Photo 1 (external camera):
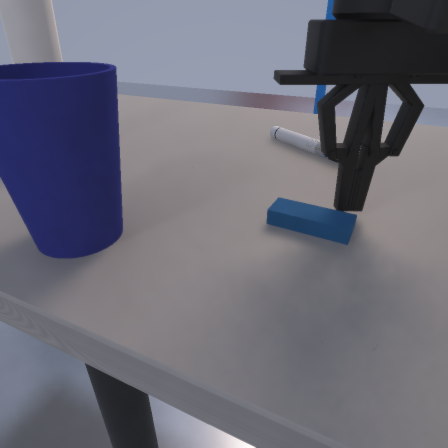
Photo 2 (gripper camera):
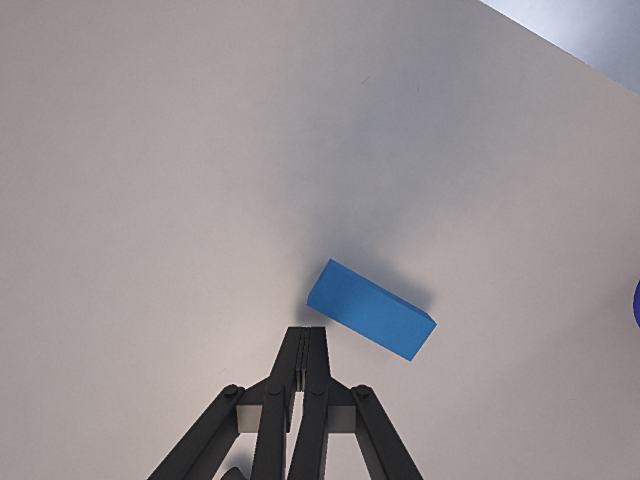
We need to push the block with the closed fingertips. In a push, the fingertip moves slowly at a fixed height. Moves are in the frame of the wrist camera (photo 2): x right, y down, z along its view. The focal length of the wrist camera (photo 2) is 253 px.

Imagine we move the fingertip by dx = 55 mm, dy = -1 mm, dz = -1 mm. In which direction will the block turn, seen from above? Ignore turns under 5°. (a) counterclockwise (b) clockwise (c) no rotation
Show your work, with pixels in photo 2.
The push goes from (306, 335) to (412, 334).
In photo 2, it goes mostly right.
The center of mass is at (369, 309).
The push's line passes below the center of mass.
Pushing right, below the center of mass, turns it counterclockwise.
Answer: a

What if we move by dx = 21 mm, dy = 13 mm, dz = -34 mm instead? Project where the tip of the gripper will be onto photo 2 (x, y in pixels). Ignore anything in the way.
(356, 401)

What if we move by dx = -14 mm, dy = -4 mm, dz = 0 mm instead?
(280, 328)

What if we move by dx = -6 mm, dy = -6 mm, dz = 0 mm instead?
(295, 324)

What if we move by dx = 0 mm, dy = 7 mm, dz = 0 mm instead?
(306, 348)
